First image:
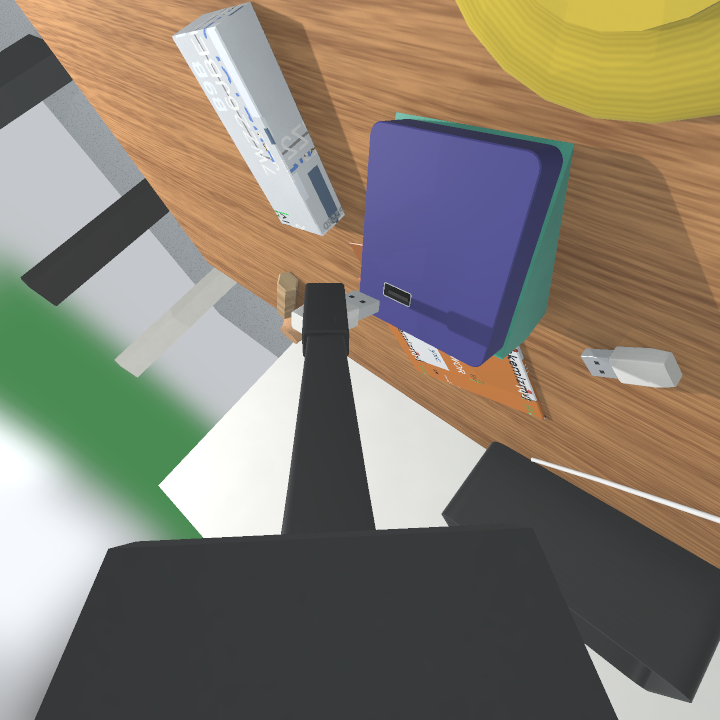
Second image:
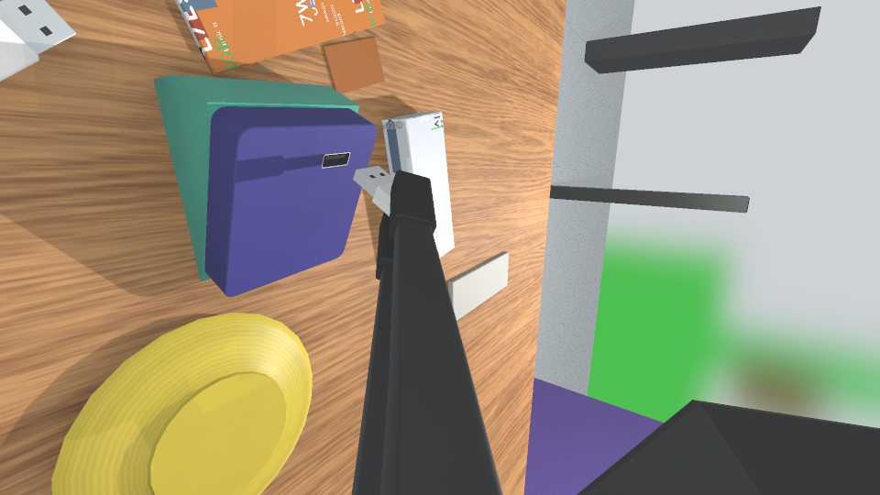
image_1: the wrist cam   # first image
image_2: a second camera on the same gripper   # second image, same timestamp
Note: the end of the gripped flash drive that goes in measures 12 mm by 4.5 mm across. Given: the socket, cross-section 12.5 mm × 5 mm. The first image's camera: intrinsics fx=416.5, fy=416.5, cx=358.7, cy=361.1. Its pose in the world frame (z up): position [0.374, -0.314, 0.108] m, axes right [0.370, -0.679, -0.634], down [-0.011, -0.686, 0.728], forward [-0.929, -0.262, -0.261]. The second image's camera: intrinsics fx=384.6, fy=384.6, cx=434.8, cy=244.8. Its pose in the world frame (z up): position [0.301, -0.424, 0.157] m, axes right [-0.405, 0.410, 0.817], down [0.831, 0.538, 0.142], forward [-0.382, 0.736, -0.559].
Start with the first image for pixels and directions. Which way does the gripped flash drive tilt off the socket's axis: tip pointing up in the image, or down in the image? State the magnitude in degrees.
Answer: down, 2.2°

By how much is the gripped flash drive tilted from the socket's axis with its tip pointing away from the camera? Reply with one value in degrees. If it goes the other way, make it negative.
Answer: +2.7

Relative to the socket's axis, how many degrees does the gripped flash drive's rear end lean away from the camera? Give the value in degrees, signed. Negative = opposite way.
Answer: -2.7

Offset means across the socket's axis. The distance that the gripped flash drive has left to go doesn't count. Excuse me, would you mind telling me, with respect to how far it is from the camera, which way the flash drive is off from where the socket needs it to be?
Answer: Too far from the camera
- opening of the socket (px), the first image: (396,294)
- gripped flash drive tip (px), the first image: (367,300)
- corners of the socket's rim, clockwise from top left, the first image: (385,282), (410,294), (409,306), (383,294)
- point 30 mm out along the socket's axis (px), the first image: (340,322)
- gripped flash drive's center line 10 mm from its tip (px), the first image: (348,308)
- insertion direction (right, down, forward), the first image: [0.68, -0.41, 0.61]
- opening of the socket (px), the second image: (336,160)
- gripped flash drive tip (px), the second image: (365,172)
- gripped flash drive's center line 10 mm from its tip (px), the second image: (383,187)
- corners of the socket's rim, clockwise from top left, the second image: (324,155), (349,152), (347,164), (321,167)
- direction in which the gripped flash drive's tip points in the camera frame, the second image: [-0.71, -0.61, 0.34]
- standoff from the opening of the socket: 11.5 mm
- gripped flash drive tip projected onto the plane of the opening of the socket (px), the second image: (345,157)
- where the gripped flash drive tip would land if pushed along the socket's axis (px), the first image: (387,291)

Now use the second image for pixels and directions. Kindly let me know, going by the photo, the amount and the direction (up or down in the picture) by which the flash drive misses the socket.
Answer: Up, 3.0 mm

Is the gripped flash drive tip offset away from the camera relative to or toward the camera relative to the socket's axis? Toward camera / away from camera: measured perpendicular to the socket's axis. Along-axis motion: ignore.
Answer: away
